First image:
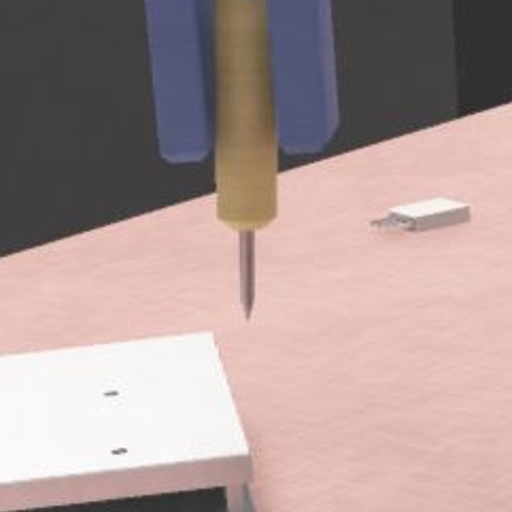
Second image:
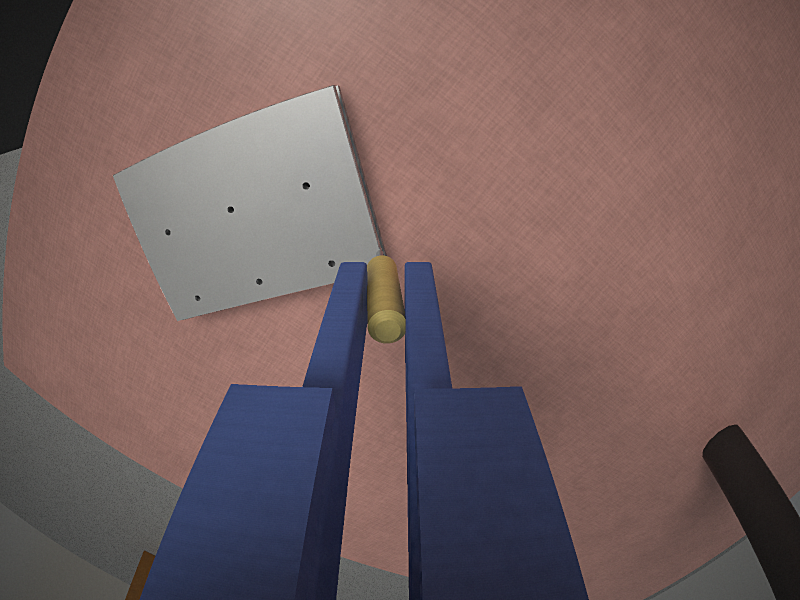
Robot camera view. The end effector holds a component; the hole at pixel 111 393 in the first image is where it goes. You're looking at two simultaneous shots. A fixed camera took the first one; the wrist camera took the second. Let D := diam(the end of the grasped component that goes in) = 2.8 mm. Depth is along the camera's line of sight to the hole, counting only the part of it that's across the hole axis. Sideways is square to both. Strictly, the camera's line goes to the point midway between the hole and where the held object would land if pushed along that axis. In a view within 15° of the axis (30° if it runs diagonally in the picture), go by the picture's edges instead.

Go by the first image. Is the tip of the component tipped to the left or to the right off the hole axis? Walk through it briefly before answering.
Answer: Tip at (247, 321)
50 mm back along its center line: (245, 43)
If it were straight, that would be at (222, 44)
The difference has a component of 22.7 px to the right
At about 5.72 px/mm, that's 22.7 / 5.72 = 4.0 mm
Its back end leans asin(4.0 / 50) = 5° that way, so its tip points to the left
Final answer: left
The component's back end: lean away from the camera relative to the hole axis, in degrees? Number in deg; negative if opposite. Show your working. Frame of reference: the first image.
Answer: If it were straight, the component would be seen about 75° from end-on
It's seen about 74° from end-on
Its back end leans 75 - 74 = 1° nearer to the camera, so its tip points further from the camera
Final answer: -1
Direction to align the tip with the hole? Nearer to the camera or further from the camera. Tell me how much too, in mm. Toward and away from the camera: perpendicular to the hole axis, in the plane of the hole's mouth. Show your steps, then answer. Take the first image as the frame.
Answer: The first image: tip at (247, 321), hole at (111, 393)
The second image: tip at (379, 249), hole at (306, 185)
Let g be the gap along the axis, d the offset away from the first image's camera, and s the offset to the right in the first image
s ≈ 27.3 mm
In the first image it looks 10.3 mm out along the axis: 0.96 g + 0.28 d - 0.01 s = 10.3
In the second image it looks 38.8 mm across the axis (right is positive): -0.86 d + 0.52 s = 38.8
Solving: g = 19.4 mm, d = -28.6 mm
Final answer: 28.6 mm further
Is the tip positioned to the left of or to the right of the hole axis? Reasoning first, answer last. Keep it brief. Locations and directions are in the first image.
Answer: Tip at (247, 321), hole at (111, 393)
Gap along the axis ≈ 19.3 mm
Pushed straight in, it lands at (256, 421)
Its miss has a component of 141.7 px to the right
Scale that way ≈ 5.18 px/mm
Offset = 141.7 / 5.18 = 27.4 mm
Final answer: right
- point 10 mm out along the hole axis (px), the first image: (105, 345)
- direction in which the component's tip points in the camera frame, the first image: [0.04, 0.92, 0.39]
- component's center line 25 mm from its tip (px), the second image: (382, 275)
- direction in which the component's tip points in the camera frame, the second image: [-0.08, -0.48, 0.88]
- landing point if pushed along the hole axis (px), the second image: (381, 233)
